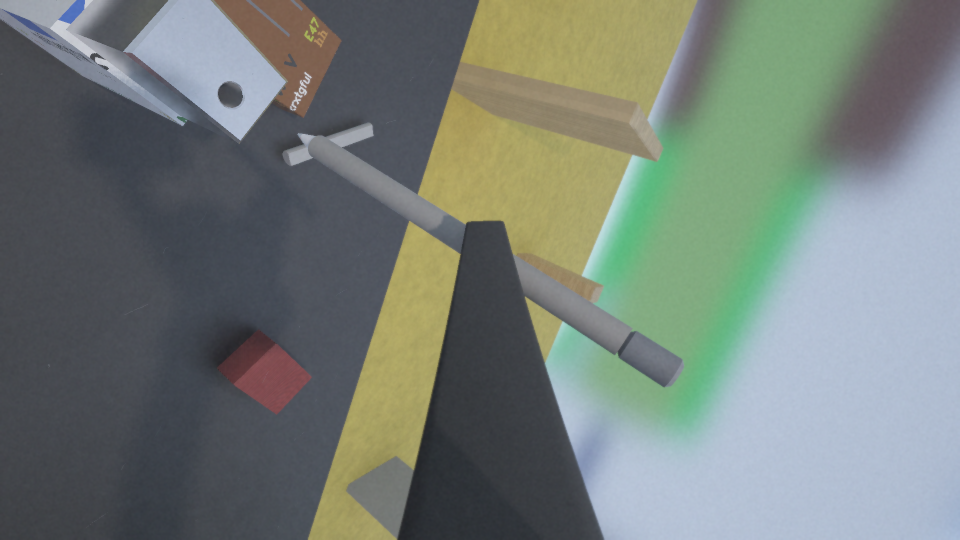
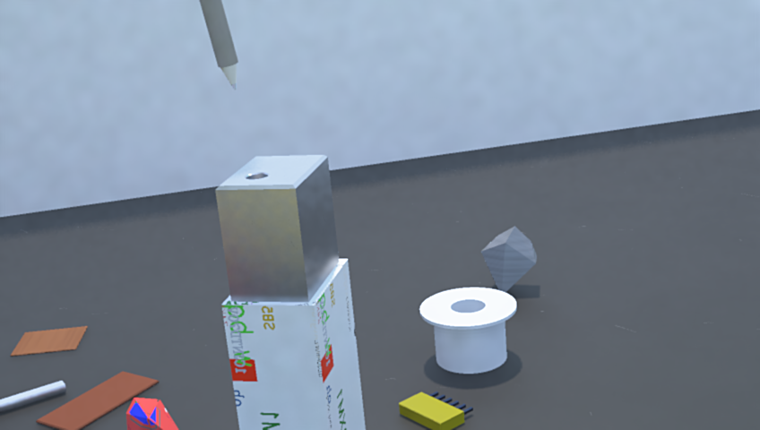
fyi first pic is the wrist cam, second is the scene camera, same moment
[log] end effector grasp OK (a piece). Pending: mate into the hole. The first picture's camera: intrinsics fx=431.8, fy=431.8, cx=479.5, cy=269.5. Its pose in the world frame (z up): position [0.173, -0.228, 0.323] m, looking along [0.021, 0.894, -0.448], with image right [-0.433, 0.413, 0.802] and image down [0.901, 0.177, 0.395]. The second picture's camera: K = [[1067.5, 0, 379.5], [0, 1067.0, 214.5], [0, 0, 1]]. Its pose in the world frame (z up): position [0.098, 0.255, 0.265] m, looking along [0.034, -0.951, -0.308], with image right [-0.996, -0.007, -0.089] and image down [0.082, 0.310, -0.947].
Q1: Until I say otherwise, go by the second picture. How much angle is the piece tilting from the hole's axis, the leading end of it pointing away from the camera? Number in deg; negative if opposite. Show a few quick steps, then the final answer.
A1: If it were straight, the piece would be seen about 80° from end-on
It's seen about 75° from end-on
Its back end leans 80 - 75 = 5° closer to the camera, so its leading end points farther from the camera
Answer: 5

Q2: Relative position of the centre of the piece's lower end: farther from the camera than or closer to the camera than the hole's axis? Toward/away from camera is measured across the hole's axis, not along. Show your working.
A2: The second picture: leading end at [235, 89], hole at [256, 175]
The first picture: leading end at [298, 134], hole at [231, 95]
Let g be the gap along the axis, d the offset away from the second picture's camera, and s the offset to the right in the second picture
s ≈ -3.8 mm
In the second picture it looks 32.5 mm out along the axis: 0.97 g + 0.26 d = 32.5
In the first picture it looks 20.8 mm out along the axis: 0.48 g - 0.87 d = 20.8
Solving: g = 34.8 mm, d = -4.7 mm
Answer: closer

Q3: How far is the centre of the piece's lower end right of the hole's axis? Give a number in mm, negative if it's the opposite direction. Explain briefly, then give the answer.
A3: Leading end at [235, 89], hole at [256, 175]
Gap along the axis ≈ 34.9 mm
Pushed straight in, it lands at [247, 180]
Its miss has a component of 9.9 px left
Scale that way ≈ 2.64 px/mm
Offset = 9.9 / 2.64 = 3.8 mm
Answer: -3.8
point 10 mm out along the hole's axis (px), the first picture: [247, 101]
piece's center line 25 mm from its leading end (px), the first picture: [349, 166]
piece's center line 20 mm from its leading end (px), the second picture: [220, 37]
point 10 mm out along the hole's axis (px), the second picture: [253, 150]
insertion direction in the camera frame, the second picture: [0.09, 0.95, 0.31]
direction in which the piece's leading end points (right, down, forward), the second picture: [0.21, 0.89, 0.40]
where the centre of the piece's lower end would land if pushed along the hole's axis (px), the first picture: [240, 110]

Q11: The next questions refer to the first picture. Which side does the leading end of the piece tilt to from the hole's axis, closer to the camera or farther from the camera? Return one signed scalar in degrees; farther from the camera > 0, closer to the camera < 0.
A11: -5

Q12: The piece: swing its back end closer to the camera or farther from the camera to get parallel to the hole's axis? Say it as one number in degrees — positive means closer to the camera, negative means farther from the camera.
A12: 5
